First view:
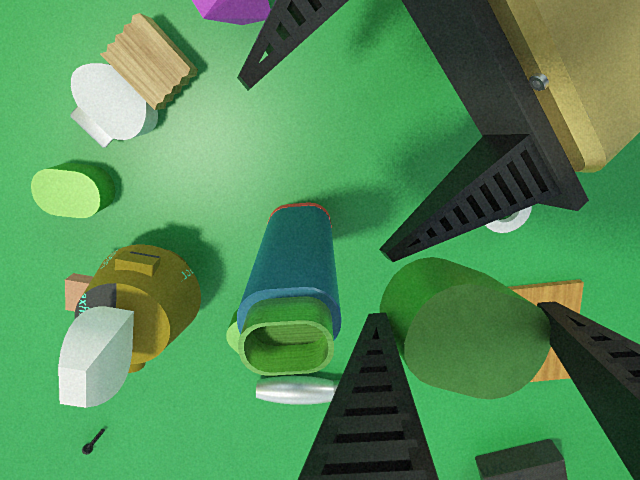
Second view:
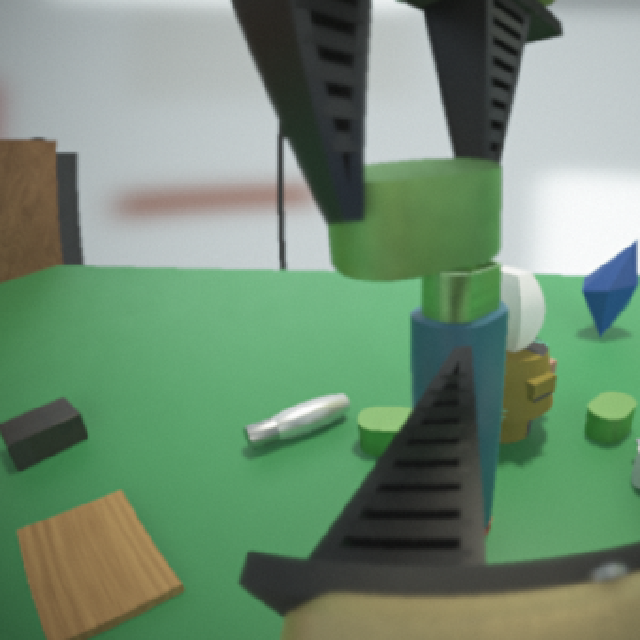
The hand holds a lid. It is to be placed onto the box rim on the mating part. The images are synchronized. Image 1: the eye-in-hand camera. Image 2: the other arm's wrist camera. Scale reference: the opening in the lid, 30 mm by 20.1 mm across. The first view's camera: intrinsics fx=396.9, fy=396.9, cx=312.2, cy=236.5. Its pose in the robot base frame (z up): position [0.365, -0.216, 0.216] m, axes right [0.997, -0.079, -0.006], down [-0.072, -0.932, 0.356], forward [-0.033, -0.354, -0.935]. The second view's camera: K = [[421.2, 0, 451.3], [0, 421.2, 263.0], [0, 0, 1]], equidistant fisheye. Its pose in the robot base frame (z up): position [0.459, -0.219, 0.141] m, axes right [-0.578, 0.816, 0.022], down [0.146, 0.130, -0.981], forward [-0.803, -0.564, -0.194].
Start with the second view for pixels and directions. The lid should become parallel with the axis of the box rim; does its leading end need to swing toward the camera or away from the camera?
Toward

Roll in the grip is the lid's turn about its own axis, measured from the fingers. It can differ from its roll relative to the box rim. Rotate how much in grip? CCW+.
+26°

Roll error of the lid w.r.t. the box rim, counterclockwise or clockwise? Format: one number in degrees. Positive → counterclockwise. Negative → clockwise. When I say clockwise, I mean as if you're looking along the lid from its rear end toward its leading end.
-26

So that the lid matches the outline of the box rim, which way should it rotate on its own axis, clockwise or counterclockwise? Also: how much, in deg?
Counterclockwise, 26 degrees

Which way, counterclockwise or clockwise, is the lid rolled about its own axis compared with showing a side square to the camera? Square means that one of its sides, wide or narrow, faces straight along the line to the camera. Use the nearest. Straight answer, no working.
Counterclockwise

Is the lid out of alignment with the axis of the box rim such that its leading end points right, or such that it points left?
Right

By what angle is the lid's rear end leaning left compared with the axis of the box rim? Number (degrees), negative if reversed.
2

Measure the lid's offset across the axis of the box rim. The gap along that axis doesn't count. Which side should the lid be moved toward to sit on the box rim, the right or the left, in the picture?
right

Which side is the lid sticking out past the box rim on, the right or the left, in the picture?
left

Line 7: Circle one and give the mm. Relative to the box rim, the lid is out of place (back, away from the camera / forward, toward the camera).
Forward, toward the camera, 45.4 mm

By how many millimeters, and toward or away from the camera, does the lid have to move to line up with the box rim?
45.4 mm away from the camera.
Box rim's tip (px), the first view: (286, 348)
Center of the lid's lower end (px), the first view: (443, 309)
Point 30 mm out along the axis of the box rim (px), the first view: (277, 428)
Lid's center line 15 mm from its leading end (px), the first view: (474, 339)
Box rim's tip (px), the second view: (462, 264)
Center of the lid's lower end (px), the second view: (416, 252)
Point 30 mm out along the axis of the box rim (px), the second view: (465, 168)
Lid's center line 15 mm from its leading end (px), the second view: (414, 179)
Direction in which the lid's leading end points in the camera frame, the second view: [0.01, 0.93, 0.36]
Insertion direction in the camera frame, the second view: [-0.02, 0.98, 0.19]
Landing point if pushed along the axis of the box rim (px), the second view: (416, 307)
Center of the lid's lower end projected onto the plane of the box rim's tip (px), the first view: (431, 287)
